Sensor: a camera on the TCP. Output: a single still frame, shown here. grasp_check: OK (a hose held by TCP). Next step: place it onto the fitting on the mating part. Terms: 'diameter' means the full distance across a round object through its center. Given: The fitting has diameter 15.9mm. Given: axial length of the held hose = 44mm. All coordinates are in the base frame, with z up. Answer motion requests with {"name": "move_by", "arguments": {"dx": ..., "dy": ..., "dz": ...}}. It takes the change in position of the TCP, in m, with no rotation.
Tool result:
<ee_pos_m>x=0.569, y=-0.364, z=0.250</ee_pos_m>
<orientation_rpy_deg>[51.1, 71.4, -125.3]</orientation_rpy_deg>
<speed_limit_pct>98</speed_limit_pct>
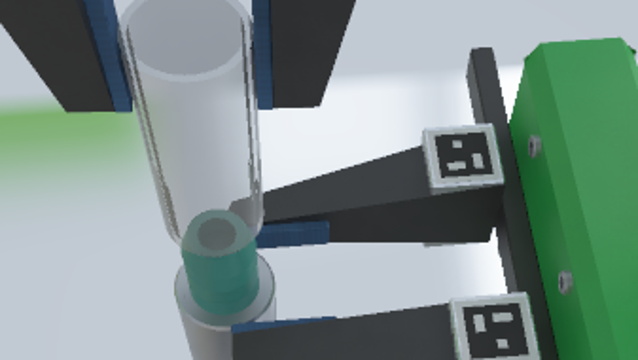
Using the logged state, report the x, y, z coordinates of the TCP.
x=0.569, y=-0.364, z=0.250
